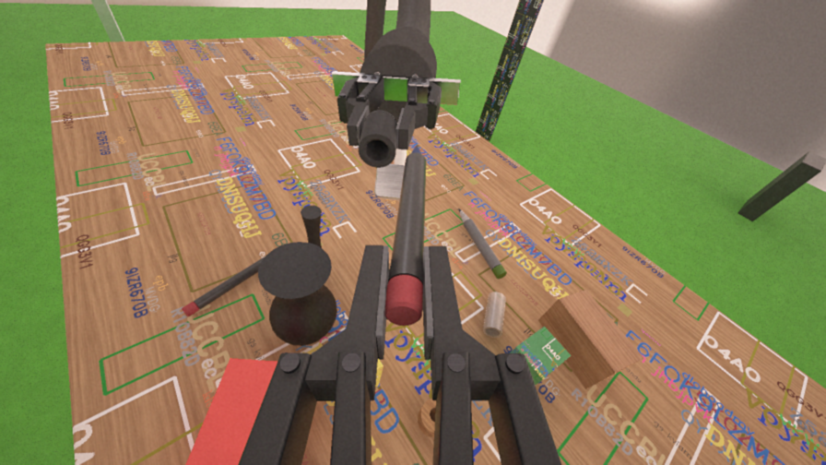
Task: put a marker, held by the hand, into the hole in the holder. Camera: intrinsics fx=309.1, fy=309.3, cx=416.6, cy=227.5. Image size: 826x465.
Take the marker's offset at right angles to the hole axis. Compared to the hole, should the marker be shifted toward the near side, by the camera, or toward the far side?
Toward the far side, 7.9 mm.
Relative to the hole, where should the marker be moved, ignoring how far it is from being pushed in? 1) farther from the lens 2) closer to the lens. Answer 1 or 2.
1
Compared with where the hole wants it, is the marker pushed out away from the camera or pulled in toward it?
Pulled in
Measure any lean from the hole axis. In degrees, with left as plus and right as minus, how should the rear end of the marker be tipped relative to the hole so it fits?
-3°
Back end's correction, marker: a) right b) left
a
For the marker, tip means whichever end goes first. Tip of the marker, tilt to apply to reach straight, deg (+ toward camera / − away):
5°
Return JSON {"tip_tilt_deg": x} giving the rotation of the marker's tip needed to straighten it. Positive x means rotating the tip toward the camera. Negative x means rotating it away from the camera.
{"tip_tilt_deg": 5}
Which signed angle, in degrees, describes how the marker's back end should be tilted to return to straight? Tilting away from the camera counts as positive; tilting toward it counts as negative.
+5°
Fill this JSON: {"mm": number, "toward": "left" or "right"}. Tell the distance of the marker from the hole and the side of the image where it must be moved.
{"mm": 25.1, "toward": "left"}
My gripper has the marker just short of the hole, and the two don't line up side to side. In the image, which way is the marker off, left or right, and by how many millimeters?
Right, 25.1 mm
